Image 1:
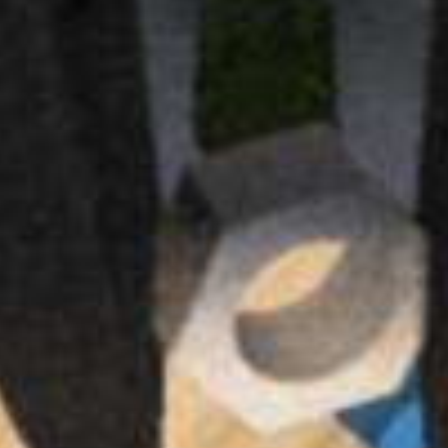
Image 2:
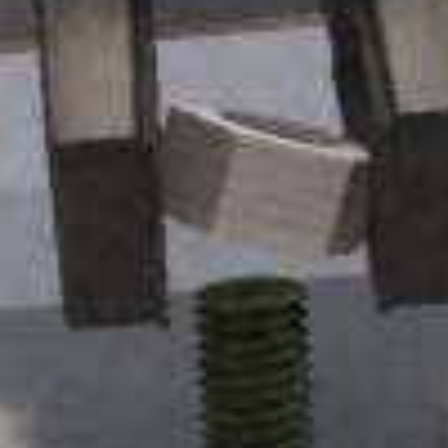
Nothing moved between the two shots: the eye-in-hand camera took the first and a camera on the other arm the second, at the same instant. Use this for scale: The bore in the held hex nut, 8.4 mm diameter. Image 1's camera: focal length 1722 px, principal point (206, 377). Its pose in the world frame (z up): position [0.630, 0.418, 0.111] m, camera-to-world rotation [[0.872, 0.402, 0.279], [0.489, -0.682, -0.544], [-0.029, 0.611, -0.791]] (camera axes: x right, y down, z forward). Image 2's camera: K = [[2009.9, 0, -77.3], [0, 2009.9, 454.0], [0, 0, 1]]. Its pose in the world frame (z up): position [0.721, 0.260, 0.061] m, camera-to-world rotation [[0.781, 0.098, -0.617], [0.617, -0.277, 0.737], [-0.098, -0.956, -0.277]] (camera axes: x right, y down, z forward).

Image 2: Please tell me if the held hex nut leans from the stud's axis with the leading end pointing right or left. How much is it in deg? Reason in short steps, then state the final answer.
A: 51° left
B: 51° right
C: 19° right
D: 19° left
Leading end at (250, 230)
10 mm back along its center line: (293, 82)
If it were straight, that would be at (242, 77)
The difference has a component of 51.1 px right
At about 15.69 px/mm, that's 51.1 / 15.69 = 3.3 mm
Its rear end leans asin(3.3 / 10) = 19° that way, so its leading end points left
So: D

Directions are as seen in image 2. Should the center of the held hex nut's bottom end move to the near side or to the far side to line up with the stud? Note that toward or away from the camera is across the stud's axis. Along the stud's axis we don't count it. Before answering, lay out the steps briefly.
Image 2: leading end at (250, 230), stud at (249, 287)
Image 1: leading end at (269, 243), stud at (265, 132)
Let g be the gap along the axis, d the offset away from image 2's camera, and s the offset to the right in image 2
s ≈ 0.3 mm
In image 2 it looks 3.8 mm out along the axis: 0.98 g + 0.21 d = 3.8
In image 1 it looks 5.8 mm out along the axis: 0.49 g - 0.87 d = 5.8
Solving: g = 4.7 mm, d = -4.0 mm
So: far side

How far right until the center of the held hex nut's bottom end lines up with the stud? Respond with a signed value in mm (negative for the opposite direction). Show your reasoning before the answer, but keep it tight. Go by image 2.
Leading end at (250, 230), stud at (249, 287)
Gap along the axis ≈ 4.7 mm
Pushed straight on, it lands at (254, 299)
Its miss has a component of 4.3 px right
Scale that way ≈ 14.95 px/mm
Offset = 4.3 / 14.95 = 0.3 mm
So: -0.3
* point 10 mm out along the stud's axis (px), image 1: (264, 235)
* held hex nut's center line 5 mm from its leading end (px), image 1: (302, 294)
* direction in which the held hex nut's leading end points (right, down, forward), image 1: [-0.30, -0.57, 0.76]
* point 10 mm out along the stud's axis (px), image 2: (241, 142)
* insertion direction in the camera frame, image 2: [0.10, 0.96, 0.28]
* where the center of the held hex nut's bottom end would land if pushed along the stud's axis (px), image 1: (269, 195)
